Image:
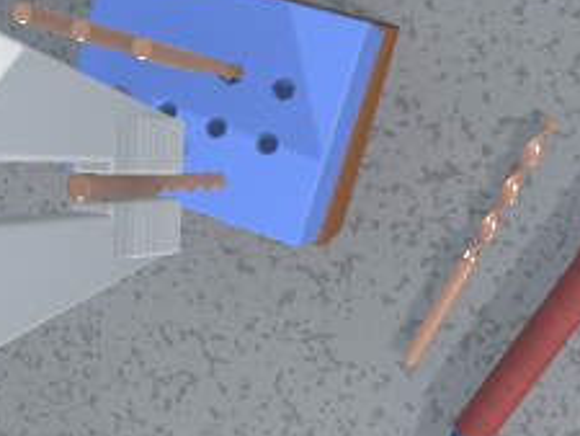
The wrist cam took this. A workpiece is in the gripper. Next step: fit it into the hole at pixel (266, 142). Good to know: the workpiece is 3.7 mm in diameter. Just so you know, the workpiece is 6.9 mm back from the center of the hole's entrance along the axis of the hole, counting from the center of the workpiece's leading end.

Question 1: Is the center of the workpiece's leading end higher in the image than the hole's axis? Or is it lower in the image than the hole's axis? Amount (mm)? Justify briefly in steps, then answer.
Leading end at [221, 182], hole at [266, 142]
Gap along the axis ≈ 6.9 mm
Pushed straight in, it lands at [231, 181]
Its miss has a component of 38.5 px down in the image
Scale that way ≈ 5.01 px/mm
Offset = 38.5 / 5.01 = 7.7 mm
Answer: lower, 7.7 mm
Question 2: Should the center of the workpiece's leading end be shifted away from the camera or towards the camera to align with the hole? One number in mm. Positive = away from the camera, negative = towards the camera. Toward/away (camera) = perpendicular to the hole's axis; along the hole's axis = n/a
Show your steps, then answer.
Leading end at [221, 182], hole at [266, 142]
Gap along the axis ≈ 6.9 mm
Pushed straight in, it lands at [231, 181]
Its miss has a component of 35.0 px away from the camera
Scale that way ≈ 4.83 px/mm
Offset = 35.0 / 4.83 = 7.2 mm
Answer: -7.2
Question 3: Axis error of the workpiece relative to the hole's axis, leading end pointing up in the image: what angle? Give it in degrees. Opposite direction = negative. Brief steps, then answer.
Leading end at [221, 182]
50 mm back along its center line: [116, 185]
If it were straight, that would be at [116, 189]
The difference has a component of 3.6 px up in the image
At about 6.77 px/mm, that's 3.6 / 6.77 = 0.5 mm
Its tail end leans asin(0.5 / 50) = 1° that way, so its leading end points down in the image
Answer: -1
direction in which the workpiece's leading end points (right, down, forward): [0.38, -0.01, 0.92]
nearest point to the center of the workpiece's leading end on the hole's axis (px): [257, 141]
